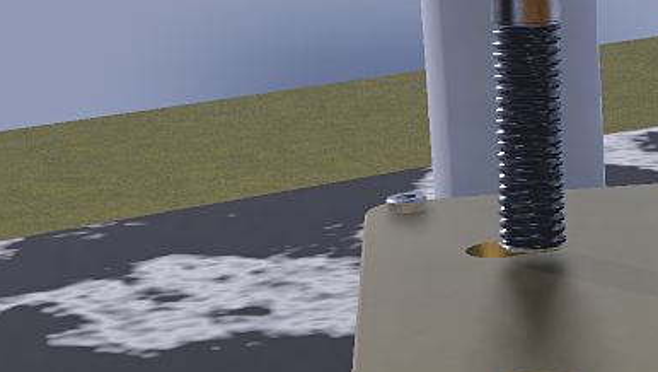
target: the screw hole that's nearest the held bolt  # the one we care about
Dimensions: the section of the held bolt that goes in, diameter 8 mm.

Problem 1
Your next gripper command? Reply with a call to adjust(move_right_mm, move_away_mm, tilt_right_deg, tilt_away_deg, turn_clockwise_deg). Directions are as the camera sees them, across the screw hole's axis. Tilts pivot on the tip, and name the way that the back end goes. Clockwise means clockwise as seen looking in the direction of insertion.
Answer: adjust(-3.7, 4.6, -2, -2, 0)

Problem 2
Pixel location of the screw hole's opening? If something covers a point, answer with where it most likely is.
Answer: (500, 249)

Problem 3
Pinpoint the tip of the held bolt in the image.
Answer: (532, 246)

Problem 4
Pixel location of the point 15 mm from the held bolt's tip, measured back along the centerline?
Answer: (529, 117)

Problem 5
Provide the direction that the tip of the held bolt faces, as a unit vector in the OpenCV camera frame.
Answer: [0.02, 0.99, 0.14]

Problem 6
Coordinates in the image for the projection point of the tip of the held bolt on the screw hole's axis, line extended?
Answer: (500, 239)

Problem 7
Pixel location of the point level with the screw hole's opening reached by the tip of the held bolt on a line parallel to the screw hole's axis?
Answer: (533, 256)
